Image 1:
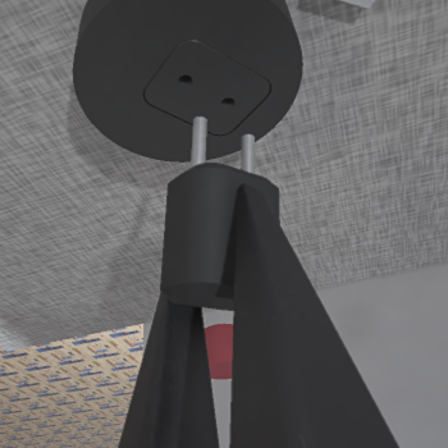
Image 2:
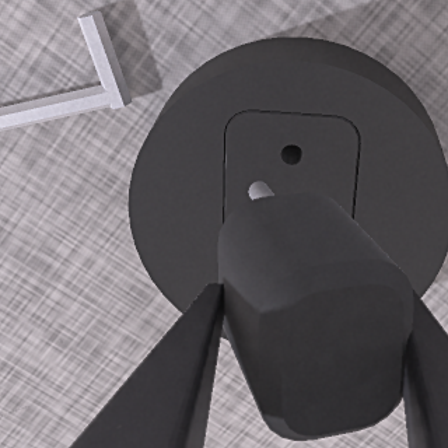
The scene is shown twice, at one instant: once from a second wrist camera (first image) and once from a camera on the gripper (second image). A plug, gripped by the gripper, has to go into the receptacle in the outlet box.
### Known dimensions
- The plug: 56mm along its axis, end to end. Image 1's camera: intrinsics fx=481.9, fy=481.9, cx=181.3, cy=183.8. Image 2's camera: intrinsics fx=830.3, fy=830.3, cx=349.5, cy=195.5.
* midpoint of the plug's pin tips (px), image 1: (224, 127)
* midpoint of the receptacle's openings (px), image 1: (207, 92)
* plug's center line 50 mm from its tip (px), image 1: (220, 283)
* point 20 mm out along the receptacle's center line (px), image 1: (211, 130)
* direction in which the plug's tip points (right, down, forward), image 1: [0.06, -0.93, 0.37]
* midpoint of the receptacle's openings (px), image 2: (290, 190)
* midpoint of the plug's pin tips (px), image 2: (258, 231)
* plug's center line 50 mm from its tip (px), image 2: (332, 343)
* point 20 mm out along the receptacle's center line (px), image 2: (285, 228)
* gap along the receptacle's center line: 23 mm
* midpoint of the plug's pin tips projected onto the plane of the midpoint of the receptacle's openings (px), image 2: (266, 186)
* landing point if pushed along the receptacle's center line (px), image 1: (218, 82)
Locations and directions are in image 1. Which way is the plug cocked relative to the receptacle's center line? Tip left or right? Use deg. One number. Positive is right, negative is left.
8
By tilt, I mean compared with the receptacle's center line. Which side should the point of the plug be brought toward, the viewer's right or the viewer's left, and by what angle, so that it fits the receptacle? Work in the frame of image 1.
The viewer's left, 8°
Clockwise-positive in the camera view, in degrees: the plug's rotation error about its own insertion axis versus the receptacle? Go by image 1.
-2°
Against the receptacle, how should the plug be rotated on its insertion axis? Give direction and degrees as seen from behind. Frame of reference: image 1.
Clockwise 2°
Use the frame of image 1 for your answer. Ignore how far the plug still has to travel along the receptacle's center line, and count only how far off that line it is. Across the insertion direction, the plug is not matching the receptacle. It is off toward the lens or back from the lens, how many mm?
Toward the lens, 4 mm.
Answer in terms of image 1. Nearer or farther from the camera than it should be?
nearer
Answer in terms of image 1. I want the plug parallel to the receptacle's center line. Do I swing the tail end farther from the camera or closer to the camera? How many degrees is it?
closer, 18°
